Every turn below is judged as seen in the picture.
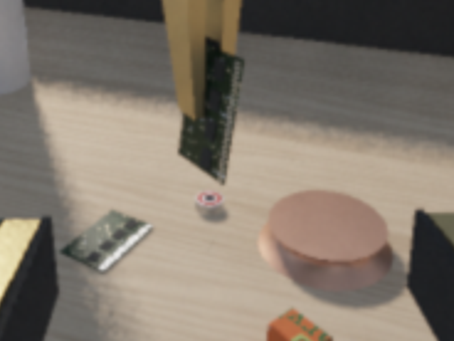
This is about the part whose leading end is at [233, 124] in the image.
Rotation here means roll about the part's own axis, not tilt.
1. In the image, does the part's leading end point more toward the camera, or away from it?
toward
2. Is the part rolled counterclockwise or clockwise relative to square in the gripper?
clockwise
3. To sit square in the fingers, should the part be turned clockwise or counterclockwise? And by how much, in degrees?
counterclockwise, 11°
